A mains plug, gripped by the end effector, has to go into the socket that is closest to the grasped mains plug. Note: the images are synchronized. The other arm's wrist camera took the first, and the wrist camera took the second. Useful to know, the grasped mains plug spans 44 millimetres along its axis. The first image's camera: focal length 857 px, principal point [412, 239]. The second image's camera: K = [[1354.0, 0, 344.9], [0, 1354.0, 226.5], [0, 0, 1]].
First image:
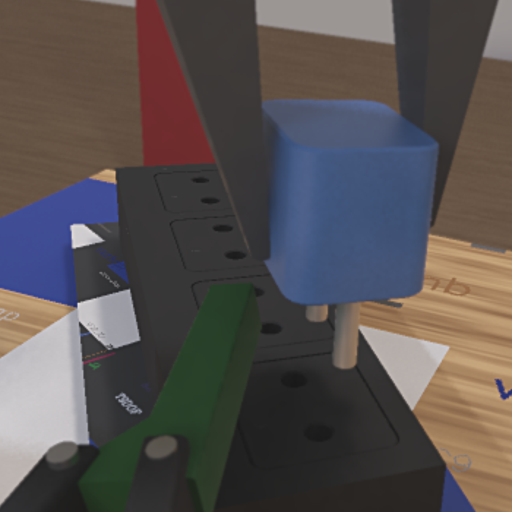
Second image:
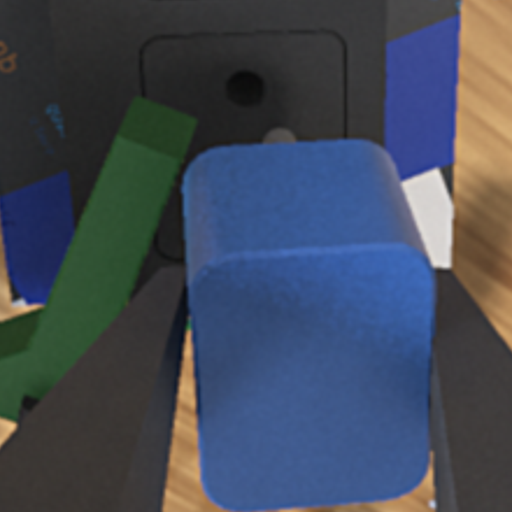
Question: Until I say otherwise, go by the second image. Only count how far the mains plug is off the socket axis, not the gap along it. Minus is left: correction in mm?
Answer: -3.9 mm
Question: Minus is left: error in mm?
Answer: 3.9 mm
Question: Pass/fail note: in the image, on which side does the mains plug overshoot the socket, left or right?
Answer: Right
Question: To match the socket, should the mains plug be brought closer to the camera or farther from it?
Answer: Closer
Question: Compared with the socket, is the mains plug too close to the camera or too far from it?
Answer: Too far
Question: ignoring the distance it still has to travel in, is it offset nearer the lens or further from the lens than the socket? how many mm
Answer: further from the lens, 1.6 mm
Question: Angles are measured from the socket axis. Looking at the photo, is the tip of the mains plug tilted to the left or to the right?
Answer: To the left.
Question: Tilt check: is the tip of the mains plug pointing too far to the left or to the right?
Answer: left
